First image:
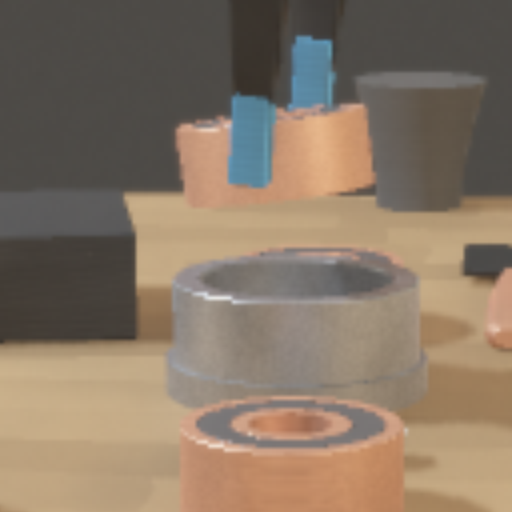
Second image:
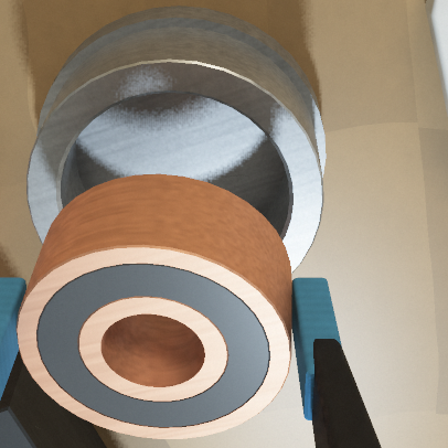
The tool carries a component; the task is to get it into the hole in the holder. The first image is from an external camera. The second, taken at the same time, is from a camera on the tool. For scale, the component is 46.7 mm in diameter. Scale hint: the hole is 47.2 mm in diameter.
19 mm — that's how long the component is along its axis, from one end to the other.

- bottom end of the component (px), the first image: (280, 193)
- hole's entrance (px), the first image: (296, 277)
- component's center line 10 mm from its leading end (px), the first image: (275, 152)
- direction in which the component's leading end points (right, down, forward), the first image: [0.12, 0.99, 0.10]
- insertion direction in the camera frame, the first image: [0.00, 0.98, 0.19]
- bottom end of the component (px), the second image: (166, 275)
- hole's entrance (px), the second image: (174, 200)
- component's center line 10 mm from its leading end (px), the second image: (159, 314)
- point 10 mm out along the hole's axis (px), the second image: (171, 226)
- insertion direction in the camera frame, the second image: [0.03, -0.46, 0.89]
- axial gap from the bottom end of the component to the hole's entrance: 21 mm
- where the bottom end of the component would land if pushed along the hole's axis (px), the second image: (174, 218)
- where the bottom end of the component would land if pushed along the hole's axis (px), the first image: (280, 276)
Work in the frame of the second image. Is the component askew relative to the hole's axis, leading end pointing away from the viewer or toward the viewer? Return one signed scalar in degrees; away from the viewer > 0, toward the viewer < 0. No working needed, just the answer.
-8
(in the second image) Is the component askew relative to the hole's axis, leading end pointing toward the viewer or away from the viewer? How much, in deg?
toward, 8°
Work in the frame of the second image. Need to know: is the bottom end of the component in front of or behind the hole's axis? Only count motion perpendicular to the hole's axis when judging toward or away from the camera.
behind
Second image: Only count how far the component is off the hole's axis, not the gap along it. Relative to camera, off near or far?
Far
